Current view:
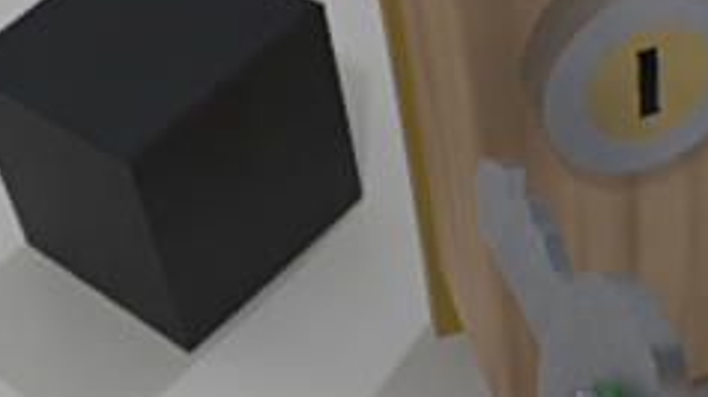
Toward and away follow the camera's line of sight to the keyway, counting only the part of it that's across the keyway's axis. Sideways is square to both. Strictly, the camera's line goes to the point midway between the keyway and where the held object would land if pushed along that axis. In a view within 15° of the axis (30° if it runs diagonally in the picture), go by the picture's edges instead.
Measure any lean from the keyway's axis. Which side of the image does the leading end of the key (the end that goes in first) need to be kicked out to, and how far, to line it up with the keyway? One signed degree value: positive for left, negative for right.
-2°
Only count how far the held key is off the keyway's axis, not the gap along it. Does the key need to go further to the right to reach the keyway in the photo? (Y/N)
Y
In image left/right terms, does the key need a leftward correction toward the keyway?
No
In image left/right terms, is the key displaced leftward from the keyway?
Yes
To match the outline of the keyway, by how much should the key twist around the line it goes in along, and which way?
Anticlockwise, 21°.
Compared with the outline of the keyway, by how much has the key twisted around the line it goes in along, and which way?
Clockwise, 21°.
